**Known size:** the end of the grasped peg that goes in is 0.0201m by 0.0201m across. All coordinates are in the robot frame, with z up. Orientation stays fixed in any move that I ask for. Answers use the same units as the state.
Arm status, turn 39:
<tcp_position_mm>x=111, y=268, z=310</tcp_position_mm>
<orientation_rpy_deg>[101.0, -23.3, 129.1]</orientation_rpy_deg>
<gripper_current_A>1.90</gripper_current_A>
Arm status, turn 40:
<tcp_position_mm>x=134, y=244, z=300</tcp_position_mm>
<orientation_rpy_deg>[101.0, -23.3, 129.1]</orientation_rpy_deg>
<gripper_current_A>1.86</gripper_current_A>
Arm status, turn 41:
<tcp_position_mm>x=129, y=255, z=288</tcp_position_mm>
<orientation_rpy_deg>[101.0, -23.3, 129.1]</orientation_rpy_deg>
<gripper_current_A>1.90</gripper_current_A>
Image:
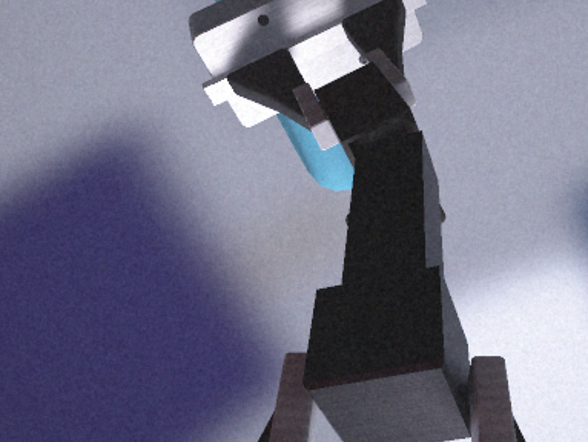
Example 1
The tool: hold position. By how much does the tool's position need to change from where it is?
x=0, y=0, z=0
